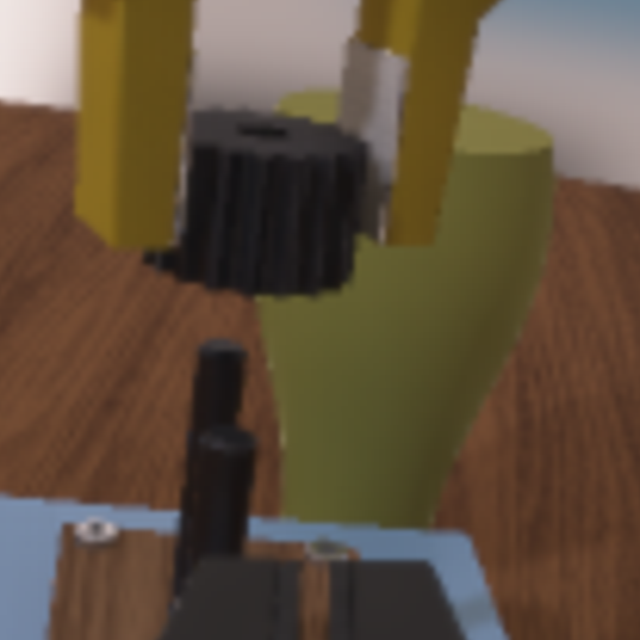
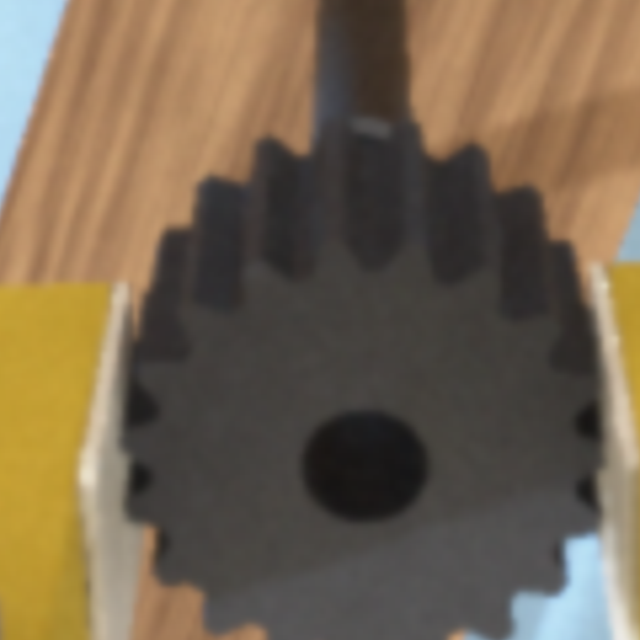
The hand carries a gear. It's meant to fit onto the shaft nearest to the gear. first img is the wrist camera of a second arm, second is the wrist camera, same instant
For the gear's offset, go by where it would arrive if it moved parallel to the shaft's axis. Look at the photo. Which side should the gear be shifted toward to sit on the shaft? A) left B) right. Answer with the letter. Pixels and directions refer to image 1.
A
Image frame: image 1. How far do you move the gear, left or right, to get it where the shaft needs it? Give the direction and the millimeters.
1.7 mm left
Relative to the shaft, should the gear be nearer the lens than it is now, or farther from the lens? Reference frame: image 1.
Farther
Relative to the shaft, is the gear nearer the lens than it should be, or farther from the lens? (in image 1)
Nearer
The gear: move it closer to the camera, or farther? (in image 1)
Farther
